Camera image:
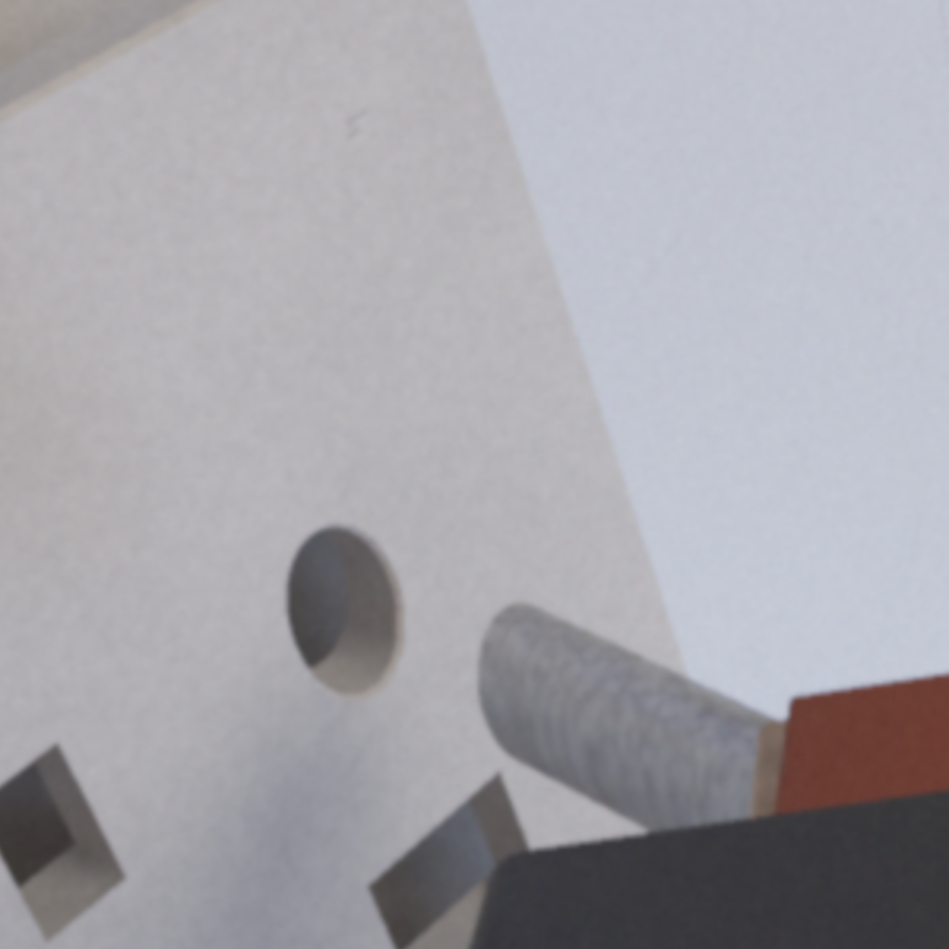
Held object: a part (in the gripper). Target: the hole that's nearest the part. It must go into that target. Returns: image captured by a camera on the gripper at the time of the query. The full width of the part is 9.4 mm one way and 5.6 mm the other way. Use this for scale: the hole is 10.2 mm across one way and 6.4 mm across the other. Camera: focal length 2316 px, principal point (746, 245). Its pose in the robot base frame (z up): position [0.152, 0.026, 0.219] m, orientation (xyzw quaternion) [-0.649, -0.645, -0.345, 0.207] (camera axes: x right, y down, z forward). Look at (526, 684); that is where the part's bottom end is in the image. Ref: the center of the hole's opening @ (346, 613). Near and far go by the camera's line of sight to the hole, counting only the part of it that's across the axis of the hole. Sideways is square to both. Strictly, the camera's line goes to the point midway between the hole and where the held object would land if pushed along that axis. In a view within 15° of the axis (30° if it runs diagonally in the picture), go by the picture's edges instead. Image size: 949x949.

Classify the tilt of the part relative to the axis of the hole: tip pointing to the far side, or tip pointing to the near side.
near side
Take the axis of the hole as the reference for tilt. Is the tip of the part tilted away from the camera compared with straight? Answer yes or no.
no
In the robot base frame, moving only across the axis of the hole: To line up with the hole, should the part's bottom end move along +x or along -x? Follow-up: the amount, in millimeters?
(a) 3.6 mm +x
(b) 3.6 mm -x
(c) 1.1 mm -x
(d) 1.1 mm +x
d
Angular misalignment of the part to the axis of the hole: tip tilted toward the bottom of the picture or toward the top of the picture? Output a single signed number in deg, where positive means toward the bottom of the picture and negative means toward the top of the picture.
-1
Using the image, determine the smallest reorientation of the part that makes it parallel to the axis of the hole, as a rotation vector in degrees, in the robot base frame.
[3, -3, 0]
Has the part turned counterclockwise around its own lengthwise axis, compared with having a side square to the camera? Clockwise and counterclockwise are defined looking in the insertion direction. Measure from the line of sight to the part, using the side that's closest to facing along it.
no
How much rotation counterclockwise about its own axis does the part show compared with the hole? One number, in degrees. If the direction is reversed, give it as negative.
2
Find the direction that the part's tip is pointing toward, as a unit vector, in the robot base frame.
[-0.05, -0.04, -1.00]
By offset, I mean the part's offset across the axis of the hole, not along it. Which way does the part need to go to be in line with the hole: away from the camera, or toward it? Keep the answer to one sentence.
It needs to go away from the camera.
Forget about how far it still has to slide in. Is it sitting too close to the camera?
Yes
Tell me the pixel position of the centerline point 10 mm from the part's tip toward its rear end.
(679, 760)
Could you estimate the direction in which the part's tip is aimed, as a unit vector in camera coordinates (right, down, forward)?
[-0.74, -0.22, 0.63]
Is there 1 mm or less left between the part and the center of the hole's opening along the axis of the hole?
no
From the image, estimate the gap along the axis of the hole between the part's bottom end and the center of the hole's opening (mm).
15.1 mm
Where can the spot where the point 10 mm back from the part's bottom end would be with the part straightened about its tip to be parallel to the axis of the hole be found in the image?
(673, 753)
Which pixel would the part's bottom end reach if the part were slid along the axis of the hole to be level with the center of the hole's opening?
(336, 594)
